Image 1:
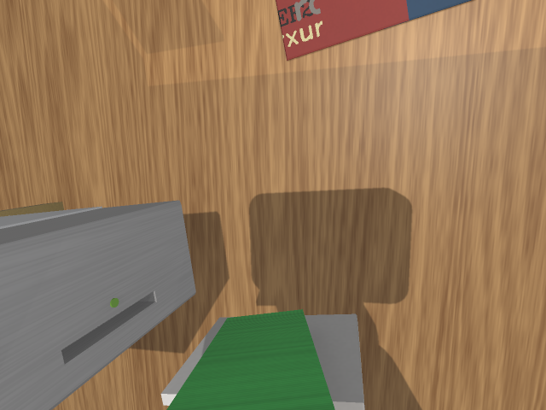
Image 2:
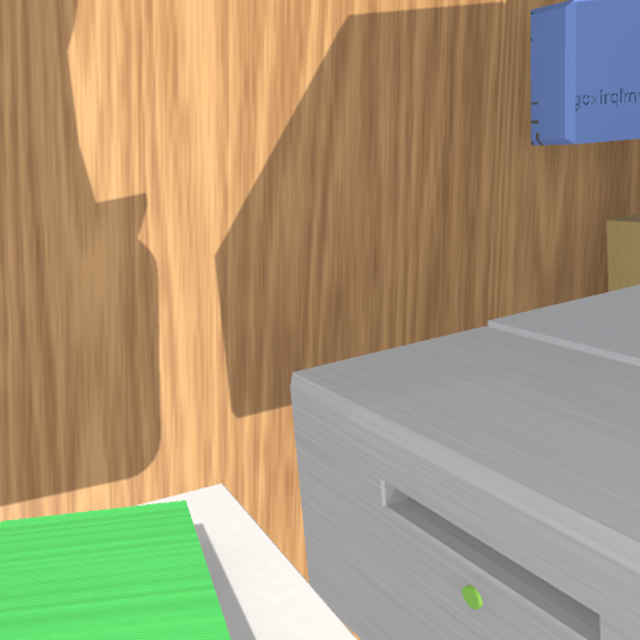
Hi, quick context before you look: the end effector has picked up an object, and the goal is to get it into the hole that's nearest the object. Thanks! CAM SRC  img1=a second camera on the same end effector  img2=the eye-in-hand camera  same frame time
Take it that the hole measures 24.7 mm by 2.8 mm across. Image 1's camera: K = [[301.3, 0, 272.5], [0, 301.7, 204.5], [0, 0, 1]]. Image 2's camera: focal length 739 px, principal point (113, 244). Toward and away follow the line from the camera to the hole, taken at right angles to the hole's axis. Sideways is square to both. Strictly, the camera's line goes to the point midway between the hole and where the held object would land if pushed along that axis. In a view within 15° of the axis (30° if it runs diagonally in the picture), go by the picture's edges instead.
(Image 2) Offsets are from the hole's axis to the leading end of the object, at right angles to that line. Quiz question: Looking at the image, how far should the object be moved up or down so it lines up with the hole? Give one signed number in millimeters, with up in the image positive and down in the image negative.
-4.2 mm
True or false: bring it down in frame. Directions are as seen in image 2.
True
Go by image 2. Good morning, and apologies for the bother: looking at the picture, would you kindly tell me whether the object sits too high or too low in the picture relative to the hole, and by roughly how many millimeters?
Too high, by 4.2 mm
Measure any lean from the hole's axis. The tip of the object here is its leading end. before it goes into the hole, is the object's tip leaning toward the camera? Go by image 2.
yes
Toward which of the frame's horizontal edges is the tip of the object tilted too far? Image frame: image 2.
Toward the bottom edge
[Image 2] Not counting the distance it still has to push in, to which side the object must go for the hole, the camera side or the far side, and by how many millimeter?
To the far side, 3.7 mm.
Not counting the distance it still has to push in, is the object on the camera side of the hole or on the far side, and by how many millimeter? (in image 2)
On the camera side, 3.7 mm.
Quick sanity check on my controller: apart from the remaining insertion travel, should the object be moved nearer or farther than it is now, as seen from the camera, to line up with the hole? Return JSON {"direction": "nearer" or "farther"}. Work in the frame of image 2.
{"direction": "farther"}
